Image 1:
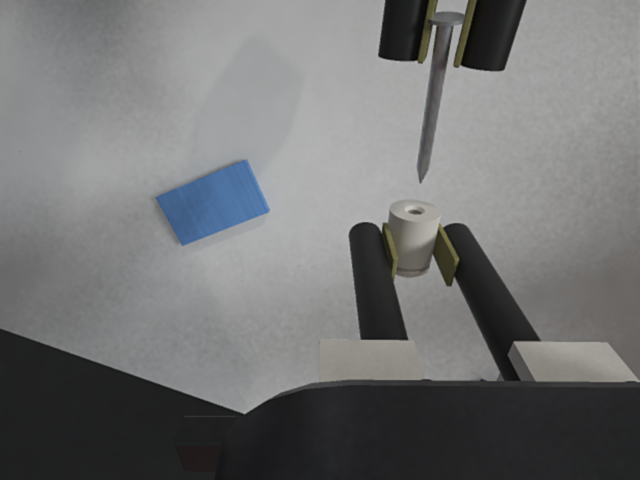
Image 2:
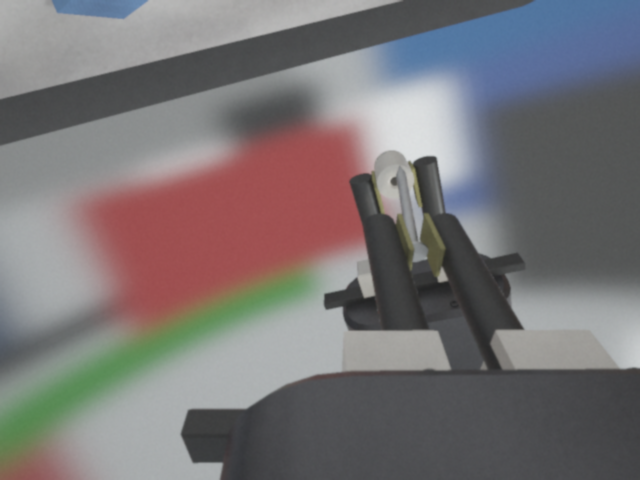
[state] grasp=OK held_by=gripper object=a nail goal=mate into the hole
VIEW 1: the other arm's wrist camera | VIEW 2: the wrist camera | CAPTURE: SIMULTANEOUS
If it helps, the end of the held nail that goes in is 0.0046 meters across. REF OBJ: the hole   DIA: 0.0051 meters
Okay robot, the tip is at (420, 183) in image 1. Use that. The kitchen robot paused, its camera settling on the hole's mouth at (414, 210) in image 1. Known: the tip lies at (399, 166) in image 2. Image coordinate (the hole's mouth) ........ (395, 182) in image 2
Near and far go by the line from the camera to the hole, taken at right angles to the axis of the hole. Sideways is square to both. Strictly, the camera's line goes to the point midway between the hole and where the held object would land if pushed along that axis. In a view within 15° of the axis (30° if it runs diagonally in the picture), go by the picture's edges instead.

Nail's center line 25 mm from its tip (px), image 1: (430, 121)
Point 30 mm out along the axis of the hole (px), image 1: (428, 126)
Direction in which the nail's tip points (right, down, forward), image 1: [0.07, 0.71, 0.70]
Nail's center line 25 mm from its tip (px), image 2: (405, 199)
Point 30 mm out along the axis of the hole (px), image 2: (403, 208)
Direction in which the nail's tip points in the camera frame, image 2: [0.06, -0.71, 0.70]
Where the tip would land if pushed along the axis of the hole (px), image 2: (398, 161)
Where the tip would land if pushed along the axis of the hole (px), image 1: (417, 198)

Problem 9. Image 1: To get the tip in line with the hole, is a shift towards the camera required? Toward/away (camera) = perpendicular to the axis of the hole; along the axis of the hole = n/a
Yes

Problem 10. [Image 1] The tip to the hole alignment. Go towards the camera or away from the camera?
Towards

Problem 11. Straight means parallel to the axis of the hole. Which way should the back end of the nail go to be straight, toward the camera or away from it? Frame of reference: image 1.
Away from the camera, by 14°.

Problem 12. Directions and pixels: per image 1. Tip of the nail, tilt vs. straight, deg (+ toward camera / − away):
-14°

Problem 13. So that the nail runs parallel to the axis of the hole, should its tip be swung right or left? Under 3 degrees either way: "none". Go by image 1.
none

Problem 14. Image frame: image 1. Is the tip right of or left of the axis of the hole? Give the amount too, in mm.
Right, 0.4 mm
